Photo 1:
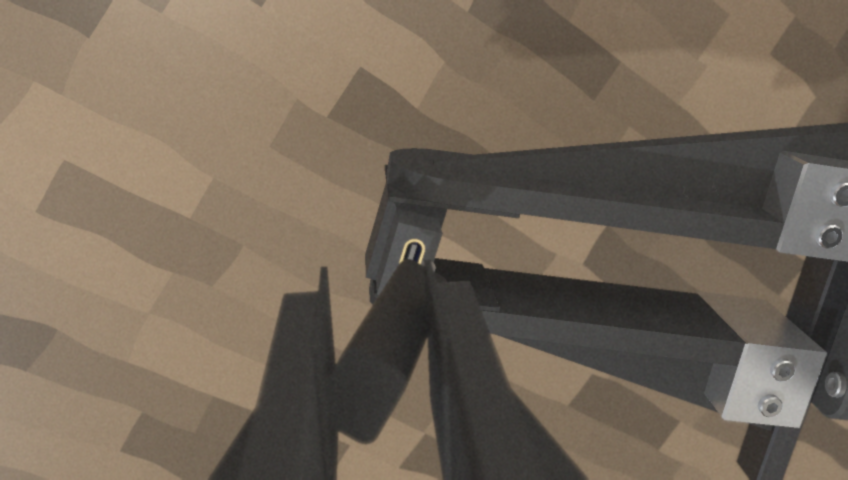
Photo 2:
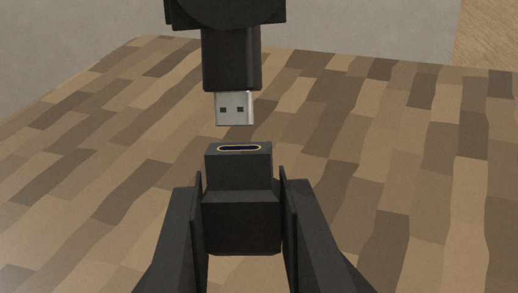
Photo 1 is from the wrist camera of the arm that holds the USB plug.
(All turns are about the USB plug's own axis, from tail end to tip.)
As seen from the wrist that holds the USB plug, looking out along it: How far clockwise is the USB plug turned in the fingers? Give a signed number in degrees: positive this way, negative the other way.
+30

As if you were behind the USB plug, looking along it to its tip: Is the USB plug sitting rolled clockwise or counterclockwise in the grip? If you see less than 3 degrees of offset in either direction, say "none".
Clockwise

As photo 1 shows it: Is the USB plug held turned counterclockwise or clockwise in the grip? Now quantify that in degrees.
30 degrees clockwise
